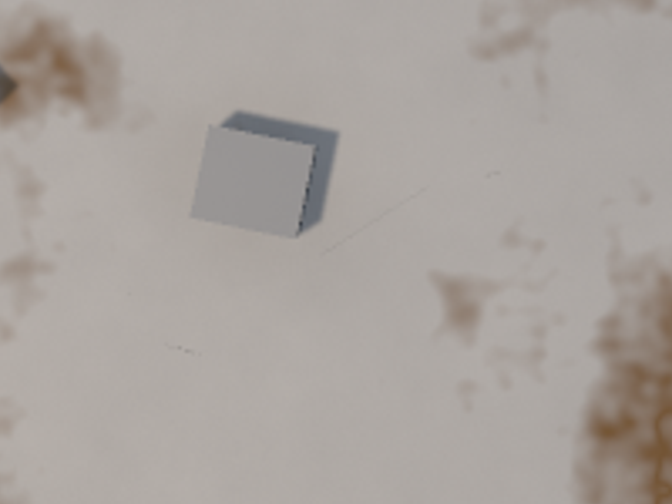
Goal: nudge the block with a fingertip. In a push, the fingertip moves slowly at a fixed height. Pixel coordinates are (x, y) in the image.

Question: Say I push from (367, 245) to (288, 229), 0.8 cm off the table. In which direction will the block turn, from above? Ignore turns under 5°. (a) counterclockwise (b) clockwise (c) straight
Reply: b

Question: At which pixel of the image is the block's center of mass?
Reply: (255, 181)
